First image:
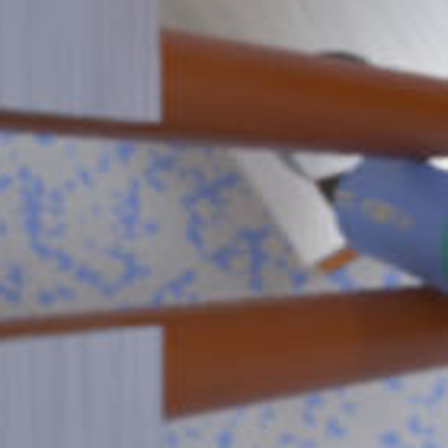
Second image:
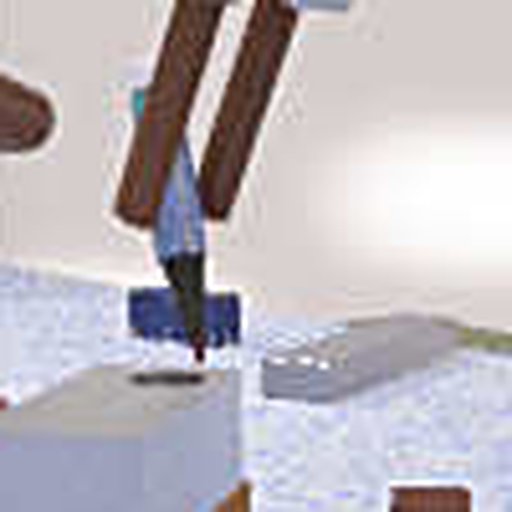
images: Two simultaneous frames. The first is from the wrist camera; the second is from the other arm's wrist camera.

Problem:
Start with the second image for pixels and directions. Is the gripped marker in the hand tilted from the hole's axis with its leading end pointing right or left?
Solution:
right

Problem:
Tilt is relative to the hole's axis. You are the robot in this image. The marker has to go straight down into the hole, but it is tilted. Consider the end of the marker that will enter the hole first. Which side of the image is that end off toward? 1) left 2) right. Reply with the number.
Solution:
2

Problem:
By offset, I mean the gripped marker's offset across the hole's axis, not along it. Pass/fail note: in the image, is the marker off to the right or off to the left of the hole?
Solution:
Off to the right

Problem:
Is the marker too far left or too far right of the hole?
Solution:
right

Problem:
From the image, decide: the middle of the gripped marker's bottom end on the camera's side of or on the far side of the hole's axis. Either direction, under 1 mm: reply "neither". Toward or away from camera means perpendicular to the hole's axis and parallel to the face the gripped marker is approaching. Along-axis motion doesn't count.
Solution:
far side

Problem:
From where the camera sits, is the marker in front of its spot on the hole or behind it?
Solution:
behind

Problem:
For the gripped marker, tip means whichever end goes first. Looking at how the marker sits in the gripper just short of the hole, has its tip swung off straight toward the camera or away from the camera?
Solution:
Its tip has swung 23° toward the camera.

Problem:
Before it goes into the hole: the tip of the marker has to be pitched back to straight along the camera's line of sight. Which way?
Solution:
Away from the lens

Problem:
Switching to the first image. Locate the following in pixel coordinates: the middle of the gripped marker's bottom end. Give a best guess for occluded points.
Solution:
[318, 182]

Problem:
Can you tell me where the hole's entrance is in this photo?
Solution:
[333, 118]

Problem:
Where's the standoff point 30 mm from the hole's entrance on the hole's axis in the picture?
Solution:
[312, 102]

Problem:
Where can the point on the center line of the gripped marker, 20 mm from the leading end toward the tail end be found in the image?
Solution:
[363, 198]

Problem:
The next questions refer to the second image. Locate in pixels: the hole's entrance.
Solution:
[167, 379]

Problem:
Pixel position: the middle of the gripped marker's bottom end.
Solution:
[200, 366]

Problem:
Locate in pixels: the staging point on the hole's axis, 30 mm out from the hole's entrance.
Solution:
[164, 263]

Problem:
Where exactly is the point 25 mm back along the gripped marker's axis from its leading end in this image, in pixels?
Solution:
[185, 274]

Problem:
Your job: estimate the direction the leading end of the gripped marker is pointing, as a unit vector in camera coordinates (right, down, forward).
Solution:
[0.18, 0.97, -0.15]

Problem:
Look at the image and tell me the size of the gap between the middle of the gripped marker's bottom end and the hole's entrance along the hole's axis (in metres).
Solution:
0.0024

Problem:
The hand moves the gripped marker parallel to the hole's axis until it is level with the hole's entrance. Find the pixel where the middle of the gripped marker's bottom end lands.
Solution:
[200, 375]

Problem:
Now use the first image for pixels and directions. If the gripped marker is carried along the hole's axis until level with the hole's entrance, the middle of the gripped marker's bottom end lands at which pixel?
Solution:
[320, 183]

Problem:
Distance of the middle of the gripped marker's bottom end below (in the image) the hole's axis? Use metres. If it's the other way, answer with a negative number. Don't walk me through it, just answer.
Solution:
0.0097
